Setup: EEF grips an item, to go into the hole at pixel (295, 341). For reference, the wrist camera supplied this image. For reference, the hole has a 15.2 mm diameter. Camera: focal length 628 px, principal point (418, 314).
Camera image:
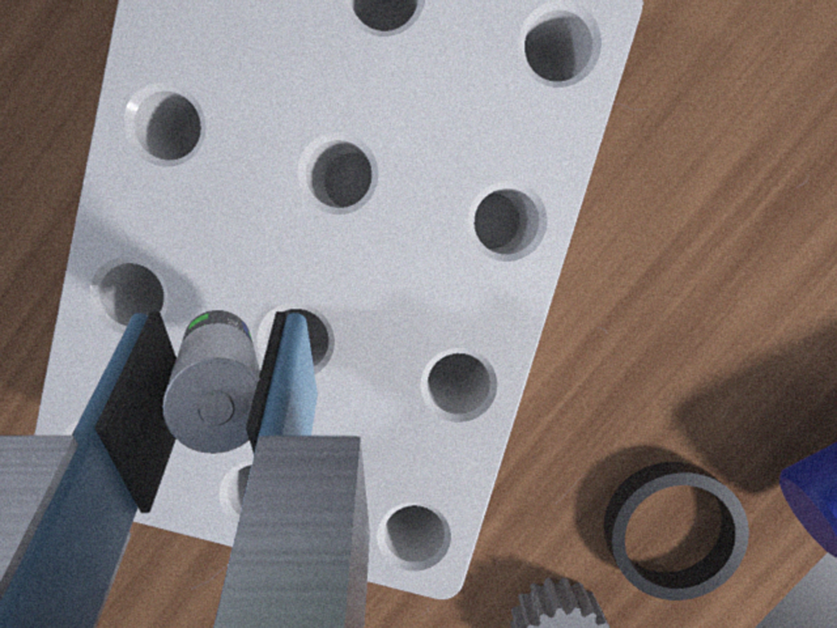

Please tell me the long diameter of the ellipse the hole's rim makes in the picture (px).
65 px
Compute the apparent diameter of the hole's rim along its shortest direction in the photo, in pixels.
62 px
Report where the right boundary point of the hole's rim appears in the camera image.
(327, 341)
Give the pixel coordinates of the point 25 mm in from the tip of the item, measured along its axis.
(217, 367)
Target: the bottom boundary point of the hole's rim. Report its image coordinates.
(296, 372)
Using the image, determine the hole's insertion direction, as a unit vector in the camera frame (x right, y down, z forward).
[0.00, -0.15, 0.99]
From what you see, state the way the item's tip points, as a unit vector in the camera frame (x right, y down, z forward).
[-0.30, -0.14, 0.94]
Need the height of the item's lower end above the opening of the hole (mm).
10.5 mm
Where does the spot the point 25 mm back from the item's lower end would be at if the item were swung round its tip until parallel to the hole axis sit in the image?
(173, 369)
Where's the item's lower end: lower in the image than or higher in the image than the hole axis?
higher
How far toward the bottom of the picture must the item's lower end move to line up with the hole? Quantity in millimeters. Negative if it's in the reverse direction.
1.9
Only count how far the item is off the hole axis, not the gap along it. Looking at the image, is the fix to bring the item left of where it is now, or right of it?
The fix is to bring it right.
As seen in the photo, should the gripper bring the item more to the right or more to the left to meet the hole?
It should bring it more to the right.
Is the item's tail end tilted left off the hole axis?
no
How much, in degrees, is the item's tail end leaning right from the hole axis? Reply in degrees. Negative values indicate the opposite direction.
17
